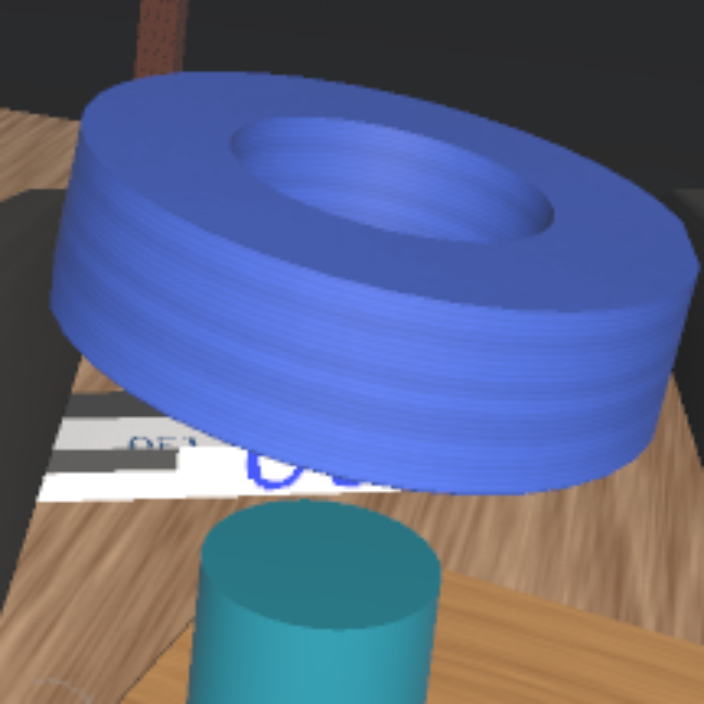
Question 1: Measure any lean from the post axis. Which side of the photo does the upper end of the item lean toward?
The right.

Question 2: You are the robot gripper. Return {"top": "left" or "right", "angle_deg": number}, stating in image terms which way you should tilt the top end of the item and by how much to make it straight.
{"top": "left", "angle_deg": 7}

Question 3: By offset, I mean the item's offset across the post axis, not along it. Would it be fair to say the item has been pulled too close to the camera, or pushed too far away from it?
pushed
